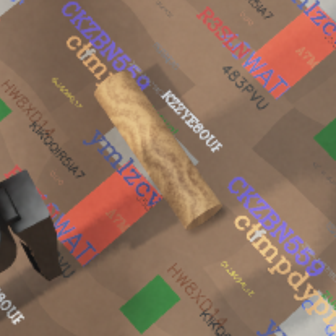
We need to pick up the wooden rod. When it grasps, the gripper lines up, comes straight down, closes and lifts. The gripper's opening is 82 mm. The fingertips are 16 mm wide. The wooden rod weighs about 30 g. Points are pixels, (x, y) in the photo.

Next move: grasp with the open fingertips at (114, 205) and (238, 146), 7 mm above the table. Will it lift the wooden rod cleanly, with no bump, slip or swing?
Yes.
